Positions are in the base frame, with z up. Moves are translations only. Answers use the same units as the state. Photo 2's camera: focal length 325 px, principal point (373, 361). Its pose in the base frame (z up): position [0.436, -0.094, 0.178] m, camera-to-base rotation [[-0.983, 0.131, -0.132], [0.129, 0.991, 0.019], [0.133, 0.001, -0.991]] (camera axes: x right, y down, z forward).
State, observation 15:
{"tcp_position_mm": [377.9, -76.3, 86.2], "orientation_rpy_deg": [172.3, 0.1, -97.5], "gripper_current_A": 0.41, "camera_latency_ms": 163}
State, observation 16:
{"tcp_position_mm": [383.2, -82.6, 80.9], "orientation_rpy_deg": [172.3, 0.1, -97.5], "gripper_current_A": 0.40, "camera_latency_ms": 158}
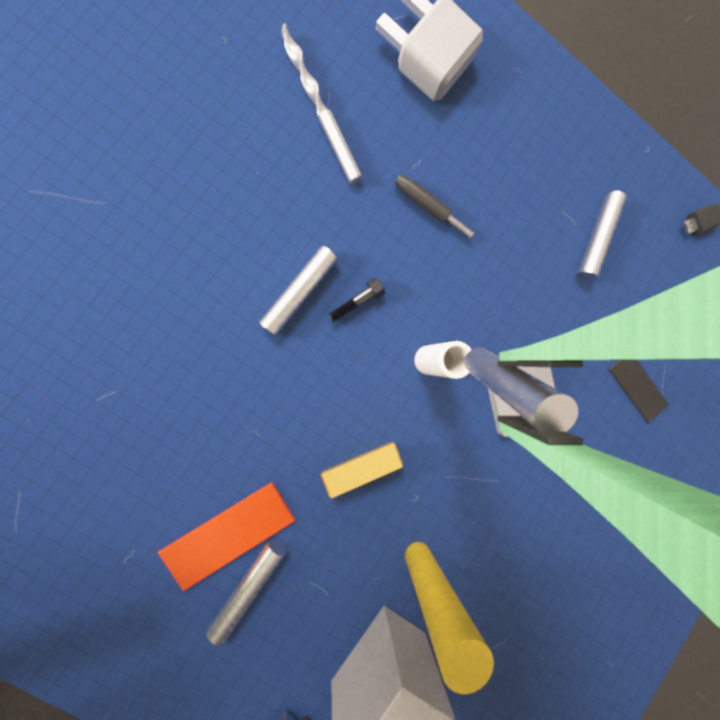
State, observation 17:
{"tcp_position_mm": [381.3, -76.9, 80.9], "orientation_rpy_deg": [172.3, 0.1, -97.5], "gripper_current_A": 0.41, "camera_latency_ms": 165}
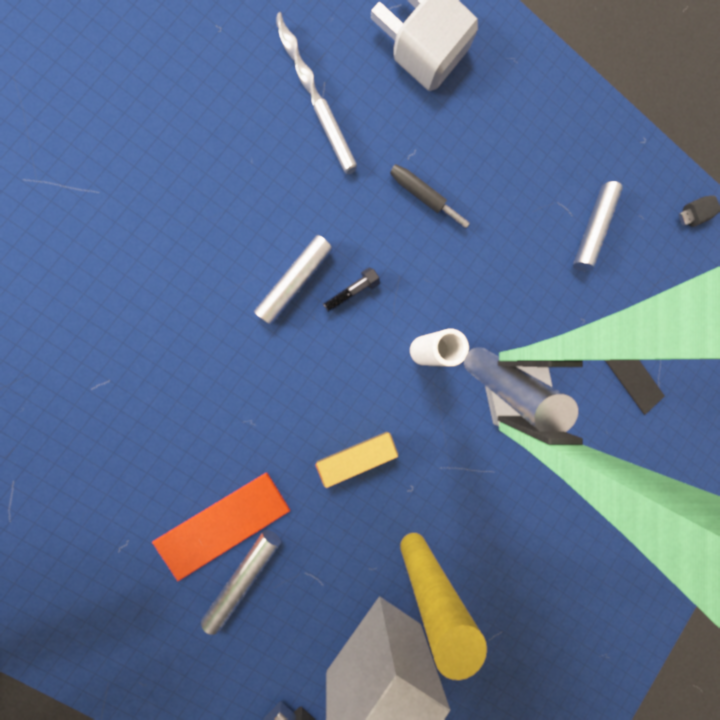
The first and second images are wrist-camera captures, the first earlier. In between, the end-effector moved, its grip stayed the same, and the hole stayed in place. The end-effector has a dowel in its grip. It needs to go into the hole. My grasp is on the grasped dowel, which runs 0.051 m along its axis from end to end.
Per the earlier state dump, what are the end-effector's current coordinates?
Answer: [381.3, -76.9, 80.9]
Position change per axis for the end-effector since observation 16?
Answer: [-1.9, 5.7, 0.0]
